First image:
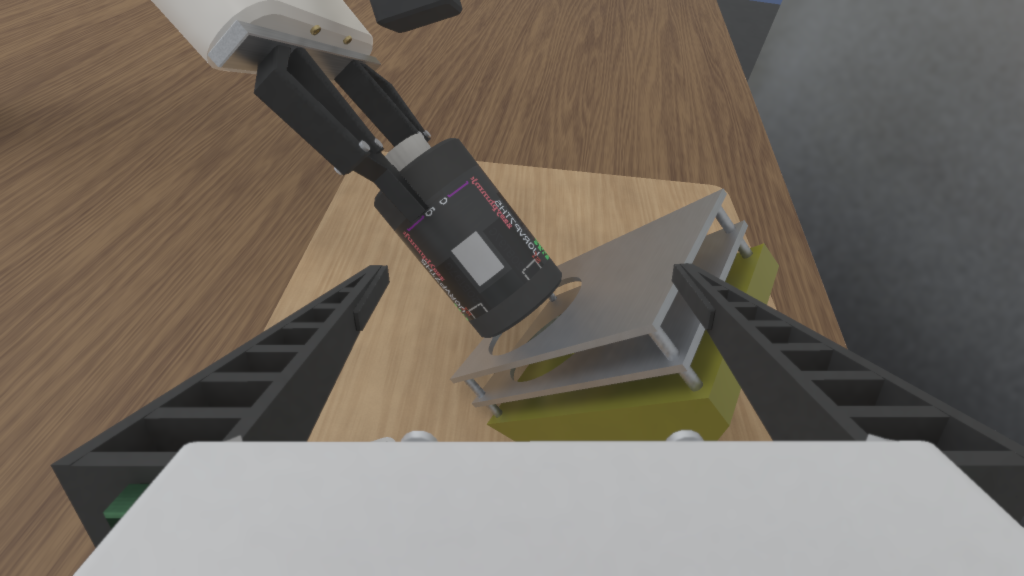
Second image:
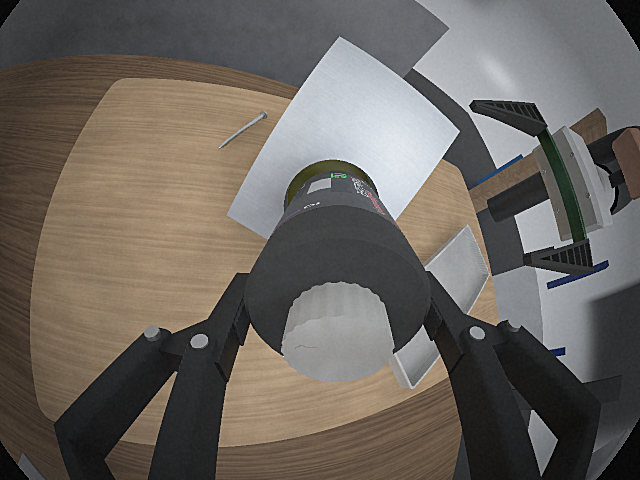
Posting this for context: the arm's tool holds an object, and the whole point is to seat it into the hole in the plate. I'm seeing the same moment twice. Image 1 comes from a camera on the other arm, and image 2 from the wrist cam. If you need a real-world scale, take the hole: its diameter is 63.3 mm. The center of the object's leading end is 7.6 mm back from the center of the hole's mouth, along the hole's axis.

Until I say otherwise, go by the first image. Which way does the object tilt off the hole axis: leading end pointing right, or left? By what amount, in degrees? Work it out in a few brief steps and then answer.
Leading end at (523, 306)
50 mm back along its center line: (464, 233)
If it were straight, that would be at (463, 234)
The difference has a component of 1.6 px right
At about 1.93 px/mm, that's 1.6 / 1.93 = 0.8 mm
Its tail end leans asin(0.8 / 50) = 1° that way, so its leading end points left
So: left, 1°

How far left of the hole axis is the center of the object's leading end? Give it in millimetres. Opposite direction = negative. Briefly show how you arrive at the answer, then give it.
Leading end at (523, 306), hole at (533, 314)
Gap along the axis ≈ 7.6 mm
Pushed straight in, it lands at (531, 317)
Its miss has a component of 3.2 px left
Scale that way ≈ 1.85 px/mm
Offset = 3.2 / 1.85 = 1.7 mm
So: 1.7

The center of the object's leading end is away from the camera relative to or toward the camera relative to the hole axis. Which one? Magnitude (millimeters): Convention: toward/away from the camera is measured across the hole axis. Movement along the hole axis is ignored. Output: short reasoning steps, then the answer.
The first image: leading end at (523, 306), hole at (533, 314)
The second image: leading end at (335, 213), hole at (332, 208)
Let g be the gap along the axis, d the offset away from the first image's camera, and s the offset to the right in the first image
s ≈ -1.7 mm
In the first image it looks 6.9 mm out along the axis: 0.96 g + 0.28 d = 6.9
In the second image it looks 1.5 mm across the axis (right is positive): -1.0 d - 0.09 s = 1.5
Solving: g = 7.6 mm, d = -1.3 mm
So: toward, 1.3 mm

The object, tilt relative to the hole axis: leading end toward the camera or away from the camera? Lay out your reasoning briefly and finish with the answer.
If it were straight, the object would be seen about 75° from end-on
It's seen about 79° from end-on
Its tail end leans 79 - 75 = 4° away from the camera, so its leading end points toward the camera
So: toward

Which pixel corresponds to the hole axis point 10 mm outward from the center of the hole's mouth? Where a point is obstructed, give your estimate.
(522, 300)

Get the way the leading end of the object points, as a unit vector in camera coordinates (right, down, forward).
[0.61, 0.77, 0.15]

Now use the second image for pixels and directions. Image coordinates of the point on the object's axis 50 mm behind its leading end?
(336, 252)

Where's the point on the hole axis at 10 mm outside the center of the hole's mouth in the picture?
(333, 213)

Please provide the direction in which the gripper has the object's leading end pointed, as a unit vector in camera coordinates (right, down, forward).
[0.08, -0.41, 0.91]

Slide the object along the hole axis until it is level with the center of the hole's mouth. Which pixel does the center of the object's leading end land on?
(334, 210)
